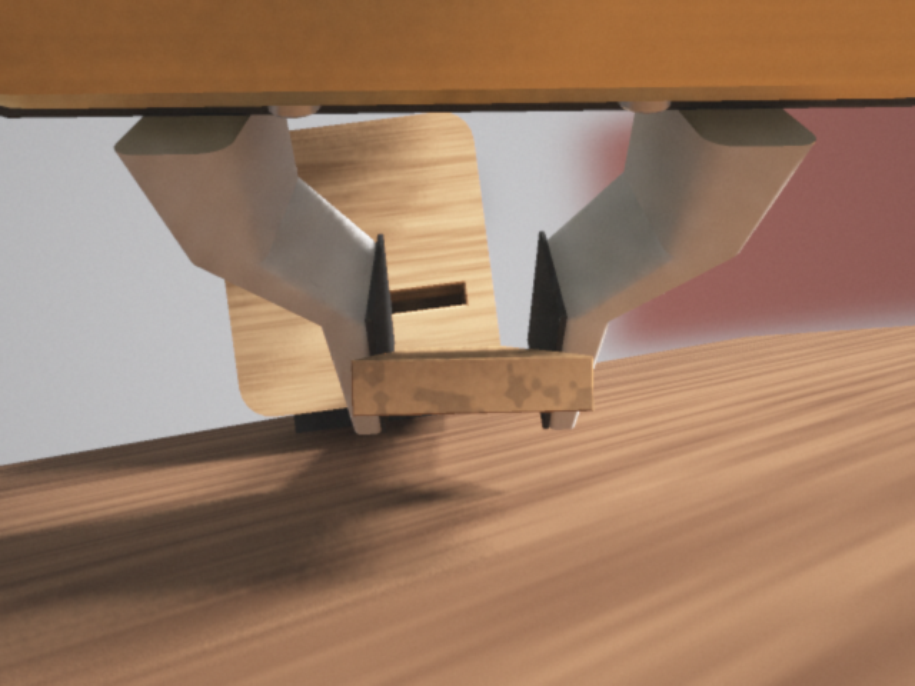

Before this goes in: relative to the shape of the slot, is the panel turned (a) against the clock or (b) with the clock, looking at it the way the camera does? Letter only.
b
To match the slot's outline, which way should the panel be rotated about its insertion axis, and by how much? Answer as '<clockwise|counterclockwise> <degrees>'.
counterclockwise 6
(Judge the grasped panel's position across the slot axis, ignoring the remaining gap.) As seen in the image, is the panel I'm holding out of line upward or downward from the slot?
downward
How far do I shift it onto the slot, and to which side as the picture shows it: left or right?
10.8 mm to the left
